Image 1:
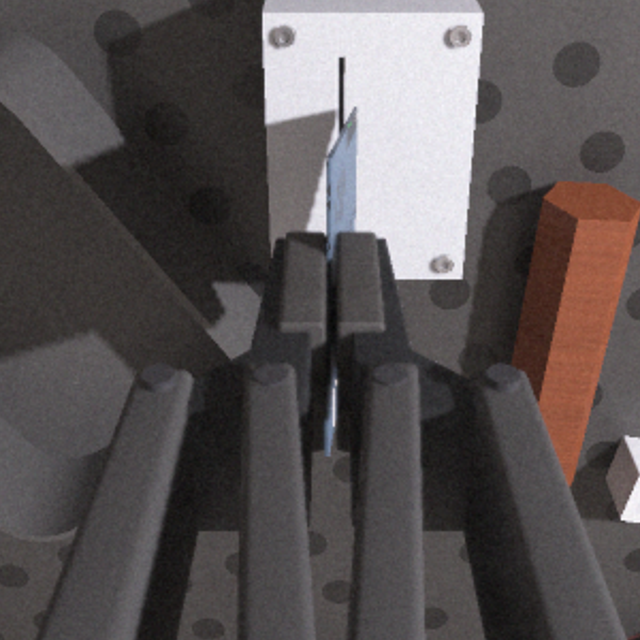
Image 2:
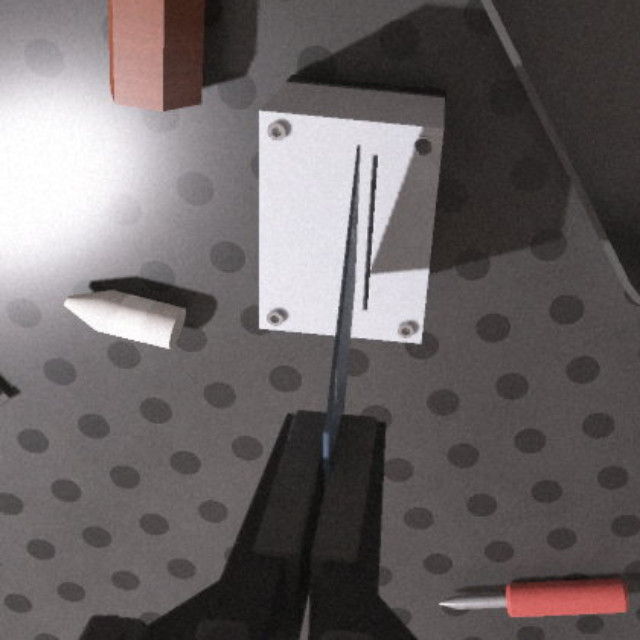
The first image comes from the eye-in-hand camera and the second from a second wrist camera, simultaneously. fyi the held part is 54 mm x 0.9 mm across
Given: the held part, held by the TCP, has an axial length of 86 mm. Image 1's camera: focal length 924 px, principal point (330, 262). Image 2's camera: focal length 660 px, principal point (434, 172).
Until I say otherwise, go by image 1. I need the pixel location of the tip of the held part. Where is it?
(354, 210)
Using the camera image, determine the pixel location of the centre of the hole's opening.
(340, 157)
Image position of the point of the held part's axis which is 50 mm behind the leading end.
(341, 260)
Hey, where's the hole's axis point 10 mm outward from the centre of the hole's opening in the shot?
(340, 173)
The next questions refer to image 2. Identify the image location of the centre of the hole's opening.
(370, 236)
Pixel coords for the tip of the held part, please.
(356, 220)
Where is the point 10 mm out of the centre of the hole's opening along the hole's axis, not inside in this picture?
(366, 251)
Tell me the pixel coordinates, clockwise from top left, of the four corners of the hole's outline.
(373, 158), (378, 158), (367, 307), (363, 307)
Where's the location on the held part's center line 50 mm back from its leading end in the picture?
(342, 359)
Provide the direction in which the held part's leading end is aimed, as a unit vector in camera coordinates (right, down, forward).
[-0.03, -0.59, 0.81]
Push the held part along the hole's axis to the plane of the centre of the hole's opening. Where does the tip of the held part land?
(360, 205)
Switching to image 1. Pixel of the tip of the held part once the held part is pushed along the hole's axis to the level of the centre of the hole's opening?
(353, 192)
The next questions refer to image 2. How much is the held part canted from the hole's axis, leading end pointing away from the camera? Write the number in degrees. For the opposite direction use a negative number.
-13
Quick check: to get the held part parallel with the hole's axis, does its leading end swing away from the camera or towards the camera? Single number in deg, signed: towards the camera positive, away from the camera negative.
-13
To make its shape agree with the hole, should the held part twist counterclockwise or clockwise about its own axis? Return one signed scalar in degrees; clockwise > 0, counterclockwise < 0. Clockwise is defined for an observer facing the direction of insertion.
0
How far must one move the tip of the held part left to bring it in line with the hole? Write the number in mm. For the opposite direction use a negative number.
-5.4
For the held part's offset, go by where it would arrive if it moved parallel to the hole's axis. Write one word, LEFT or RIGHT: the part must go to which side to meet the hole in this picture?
RIGHT
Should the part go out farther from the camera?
Yes
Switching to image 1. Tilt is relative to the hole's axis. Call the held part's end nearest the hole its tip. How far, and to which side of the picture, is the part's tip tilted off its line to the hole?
4° to the right
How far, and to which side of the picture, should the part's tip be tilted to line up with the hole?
4° to the left
